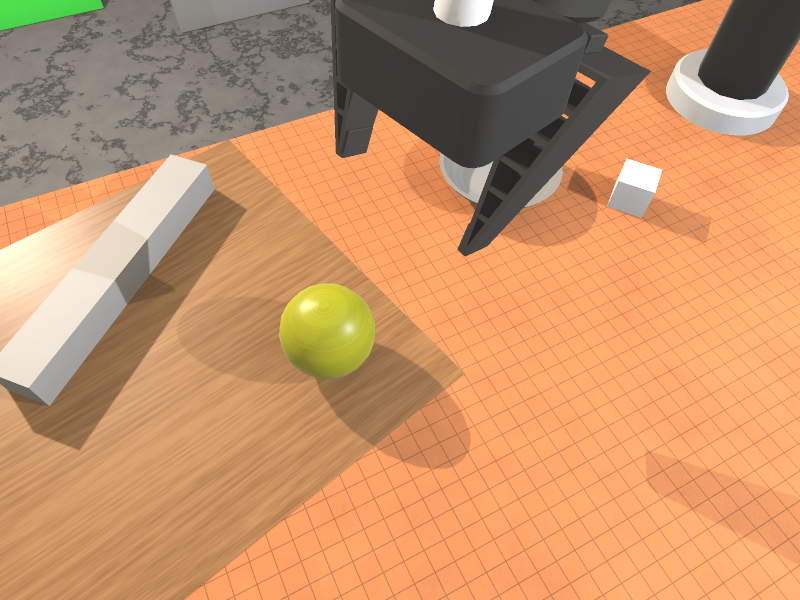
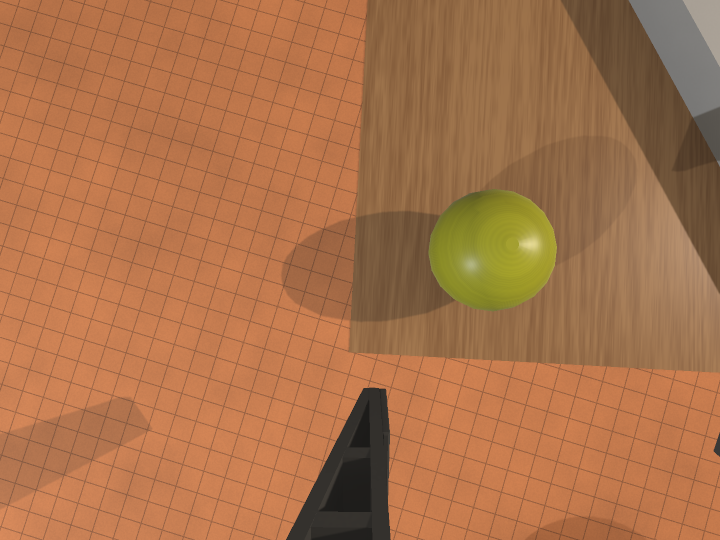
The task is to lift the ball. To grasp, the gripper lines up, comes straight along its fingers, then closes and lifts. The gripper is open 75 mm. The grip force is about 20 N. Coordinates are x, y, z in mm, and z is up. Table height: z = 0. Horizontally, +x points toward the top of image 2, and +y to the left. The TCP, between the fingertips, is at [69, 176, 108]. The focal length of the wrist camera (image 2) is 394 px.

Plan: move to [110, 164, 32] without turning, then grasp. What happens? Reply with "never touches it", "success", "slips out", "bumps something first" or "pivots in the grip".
success

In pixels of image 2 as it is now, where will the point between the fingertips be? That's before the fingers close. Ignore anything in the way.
[494, 257]

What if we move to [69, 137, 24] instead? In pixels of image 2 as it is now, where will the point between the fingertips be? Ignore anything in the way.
[550, 354]

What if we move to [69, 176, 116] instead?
[572, 433]

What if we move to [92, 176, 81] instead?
[507, 306]

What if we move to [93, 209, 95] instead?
[401, 306]

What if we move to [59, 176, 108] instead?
[553, 464]

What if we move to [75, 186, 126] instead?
[543, 418]

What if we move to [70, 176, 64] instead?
[489, 371]

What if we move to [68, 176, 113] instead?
[563, 428]
